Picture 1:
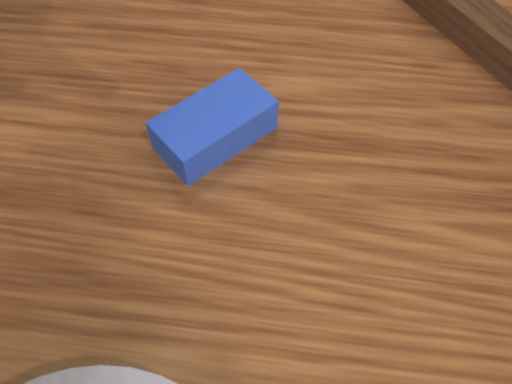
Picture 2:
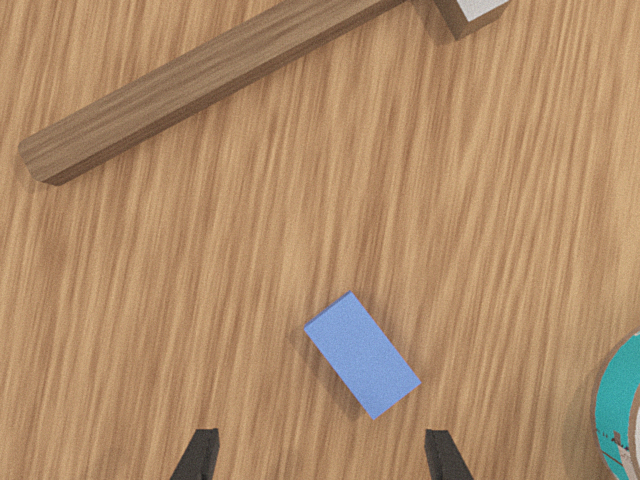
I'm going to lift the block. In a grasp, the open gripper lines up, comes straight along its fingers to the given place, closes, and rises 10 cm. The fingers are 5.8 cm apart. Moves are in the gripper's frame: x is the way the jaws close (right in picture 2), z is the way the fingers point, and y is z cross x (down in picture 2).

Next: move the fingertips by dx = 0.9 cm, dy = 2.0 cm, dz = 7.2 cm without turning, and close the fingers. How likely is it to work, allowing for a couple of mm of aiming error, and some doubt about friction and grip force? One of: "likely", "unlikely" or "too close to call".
too close to call

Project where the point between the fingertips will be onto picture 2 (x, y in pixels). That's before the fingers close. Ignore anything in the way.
[344, 350]

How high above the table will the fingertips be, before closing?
0.9 cm
